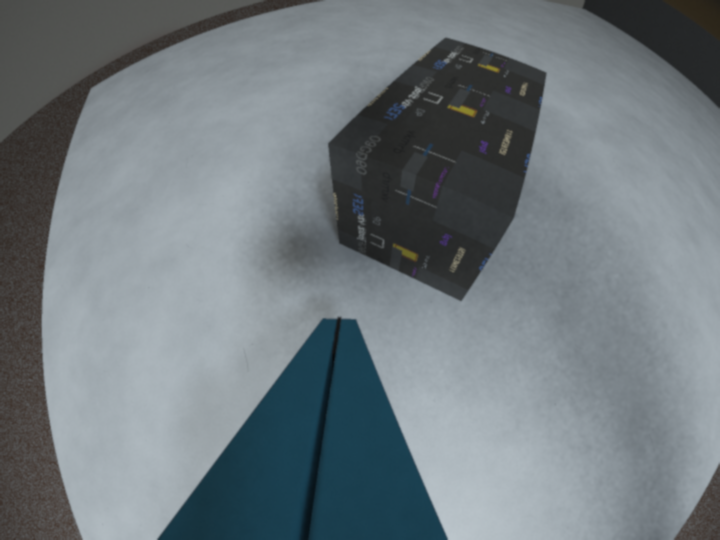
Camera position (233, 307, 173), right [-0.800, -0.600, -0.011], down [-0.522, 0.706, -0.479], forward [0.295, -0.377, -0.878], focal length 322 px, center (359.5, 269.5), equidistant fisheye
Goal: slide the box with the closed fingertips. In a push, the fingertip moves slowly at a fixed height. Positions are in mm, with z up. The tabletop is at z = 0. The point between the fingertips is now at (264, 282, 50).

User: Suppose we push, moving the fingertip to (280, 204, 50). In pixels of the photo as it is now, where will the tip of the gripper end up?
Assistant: (410, 196)

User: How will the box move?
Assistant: It slides along with almost no turn.

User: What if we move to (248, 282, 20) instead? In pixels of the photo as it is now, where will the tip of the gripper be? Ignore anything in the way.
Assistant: (371, 371)

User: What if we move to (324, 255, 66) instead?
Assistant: (271, 198)

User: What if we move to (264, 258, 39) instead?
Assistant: (375, 299)

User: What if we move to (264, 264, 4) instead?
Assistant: (366, 333)

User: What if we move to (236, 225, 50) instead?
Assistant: (467, 269)
